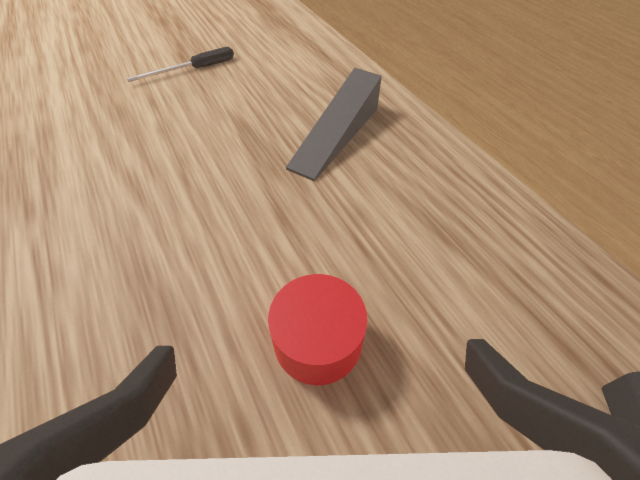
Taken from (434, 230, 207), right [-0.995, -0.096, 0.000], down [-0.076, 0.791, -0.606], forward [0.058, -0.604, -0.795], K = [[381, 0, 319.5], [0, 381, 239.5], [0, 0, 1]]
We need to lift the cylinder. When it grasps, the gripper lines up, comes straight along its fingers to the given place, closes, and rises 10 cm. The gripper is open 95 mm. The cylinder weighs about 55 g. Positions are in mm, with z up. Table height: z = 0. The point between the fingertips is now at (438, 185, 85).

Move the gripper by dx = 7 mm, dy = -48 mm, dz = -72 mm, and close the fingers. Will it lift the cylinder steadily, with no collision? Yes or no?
Yes

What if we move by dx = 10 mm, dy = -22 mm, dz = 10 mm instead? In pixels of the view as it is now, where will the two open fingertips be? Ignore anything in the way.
(158, 286) and (435, 280)
